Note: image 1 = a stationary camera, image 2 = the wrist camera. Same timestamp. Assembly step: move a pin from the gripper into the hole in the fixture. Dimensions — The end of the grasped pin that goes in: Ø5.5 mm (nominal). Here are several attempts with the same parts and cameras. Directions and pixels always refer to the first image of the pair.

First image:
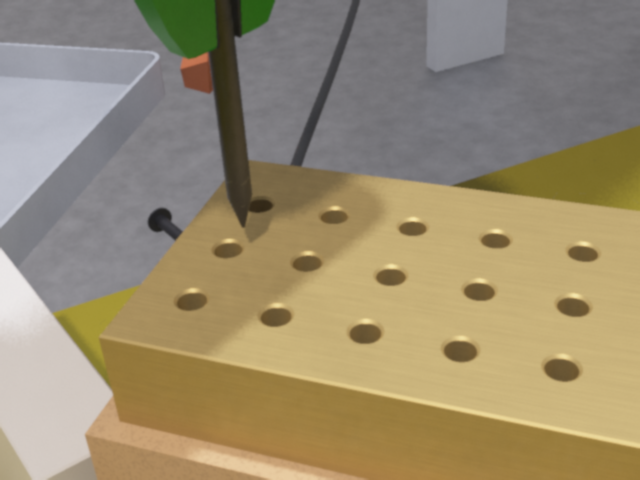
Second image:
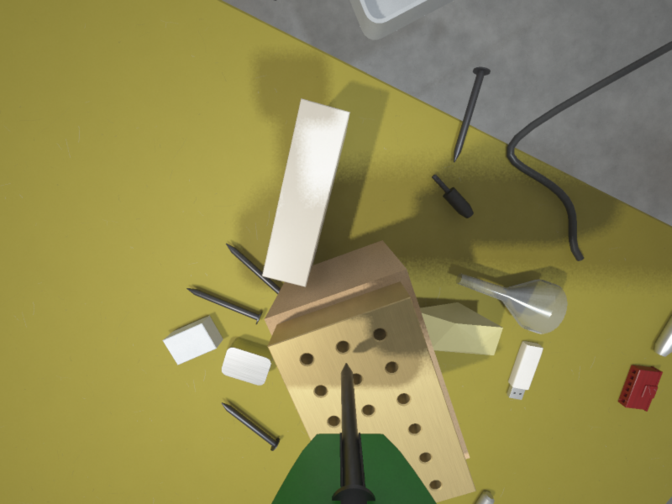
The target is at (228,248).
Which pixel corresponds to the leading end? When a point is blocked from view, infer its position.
(243,226)
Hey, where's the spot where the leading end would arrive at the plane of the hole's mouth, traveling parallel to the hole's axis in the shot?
(246,252)
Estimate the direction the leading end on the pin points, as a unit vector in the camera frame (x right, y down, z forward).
[0.05, 0.82, 0.57]

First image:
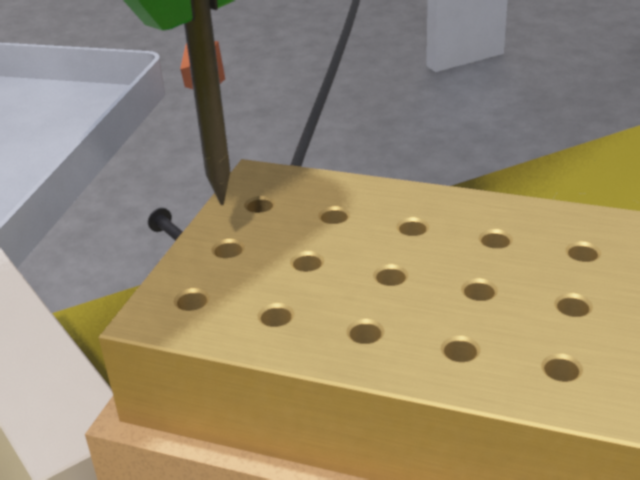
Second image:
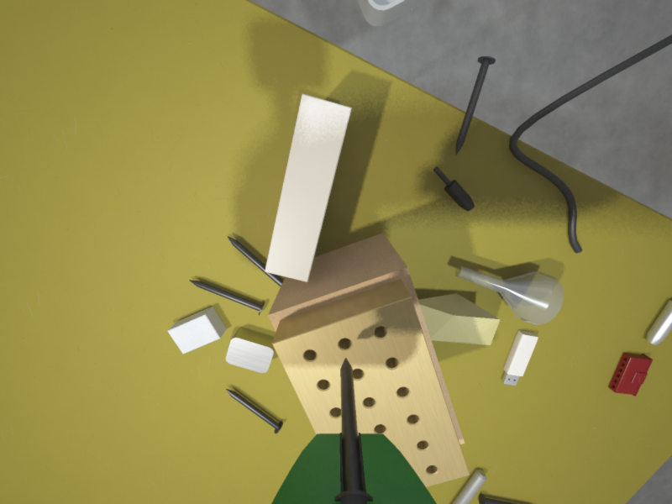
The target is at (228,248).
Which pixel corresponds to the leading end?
(222,204)
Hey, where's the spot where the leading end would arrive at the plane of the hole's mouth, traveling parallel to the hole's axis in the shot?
(228,248)
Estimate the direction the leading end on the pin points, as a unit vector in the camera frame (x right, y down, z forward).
[0.05, 0.82, 0.57]

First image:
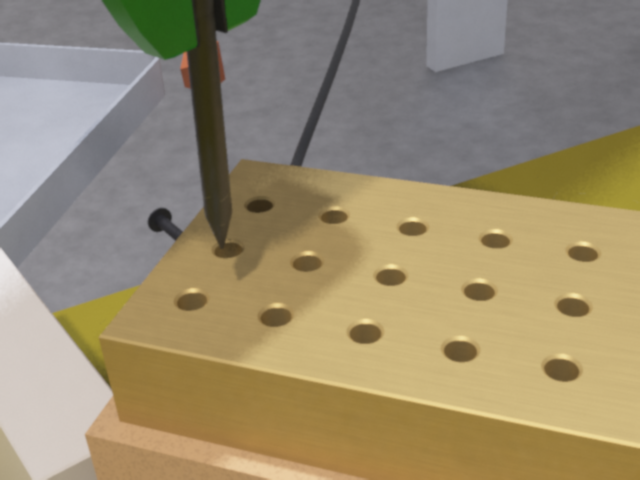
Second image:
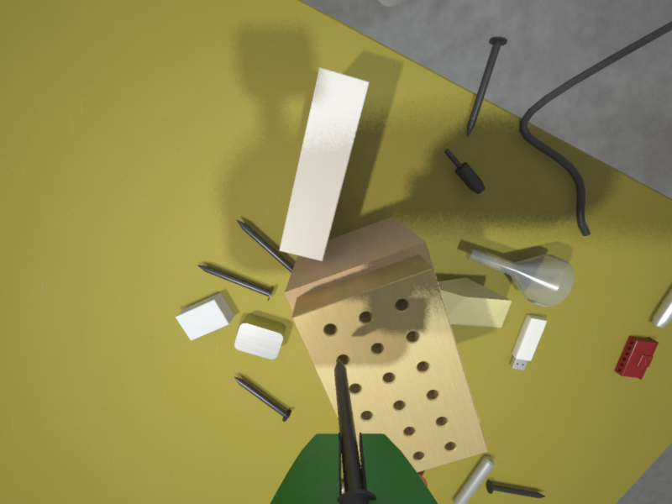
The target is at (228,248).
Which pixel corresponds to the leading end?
(222,248)
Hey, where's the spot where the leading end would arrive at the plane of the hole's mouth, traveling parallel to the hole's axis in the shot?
(229,302)
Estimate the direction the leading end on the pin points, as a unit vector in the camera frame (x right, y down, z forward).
[0.03, 0.84, 0.54]

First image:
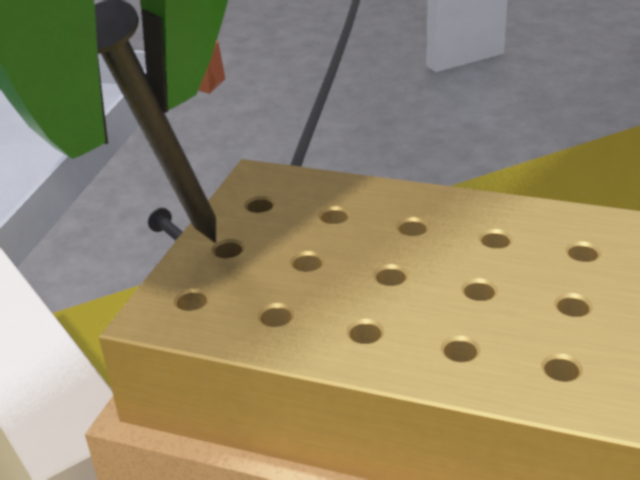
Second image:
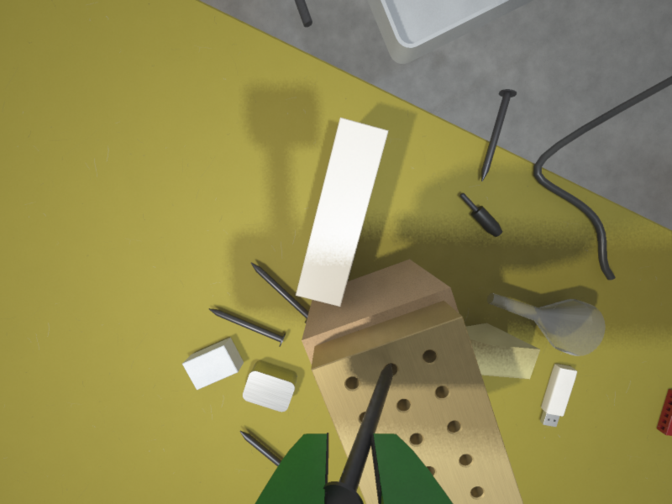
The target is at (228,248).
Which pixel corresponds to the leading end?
(214,241)
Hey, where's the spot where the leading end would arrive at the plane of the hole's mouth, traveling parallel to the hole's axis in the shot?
(215,243)
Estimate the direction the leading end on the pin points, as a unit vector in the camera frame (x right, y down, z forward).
[0.19, 0.56, 0.81]
